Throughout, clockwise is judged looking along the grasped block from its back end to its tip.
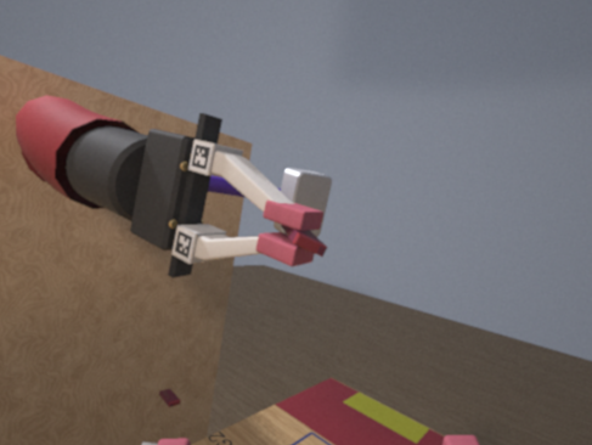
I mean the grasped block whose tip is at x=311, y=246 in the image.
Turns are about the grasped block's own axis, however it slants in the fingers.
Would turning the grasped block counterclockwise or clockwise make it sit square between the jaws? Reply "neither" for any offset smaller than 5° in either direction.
clockwise
